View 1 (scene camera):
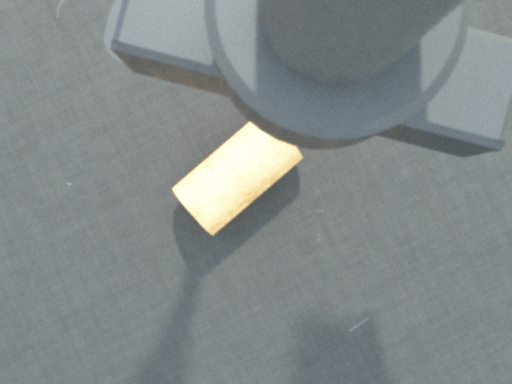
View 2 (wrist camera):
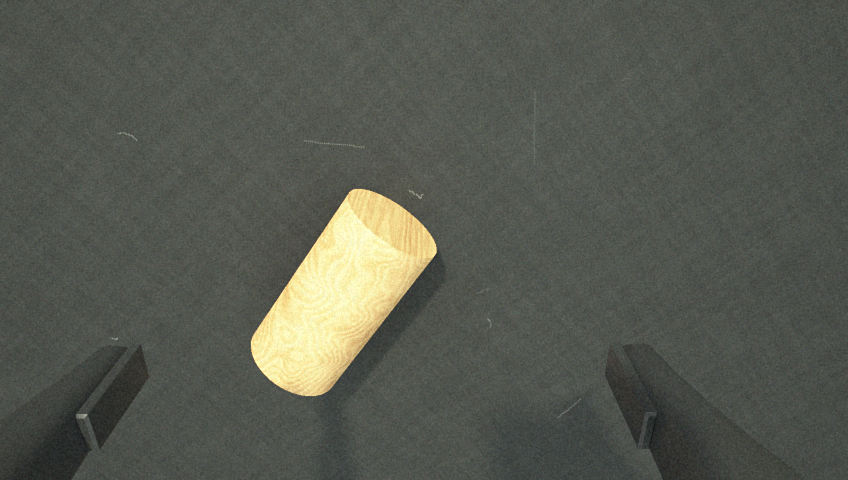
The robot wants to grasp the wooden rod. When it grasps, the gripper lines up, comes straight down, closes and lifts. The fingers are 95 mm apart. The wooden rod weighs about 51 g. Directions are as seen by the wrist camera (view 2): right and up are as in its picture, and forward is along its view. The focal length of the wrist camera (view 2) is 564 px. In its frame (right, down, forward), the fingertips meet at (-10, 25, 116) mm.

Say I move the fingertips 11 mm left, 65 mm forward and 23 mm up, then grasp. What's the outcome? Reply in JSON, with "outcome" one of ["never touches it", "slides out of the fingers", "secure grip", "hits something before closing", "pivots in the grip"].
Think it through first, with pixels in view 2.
Open fingertips: (210, 245) and (505, 244)
Their height above the table: 44 mm
Way in: clear.
Between the pads: nothing. They close 5 mm short of it.
Answer: {"outcome": "never touches it"}
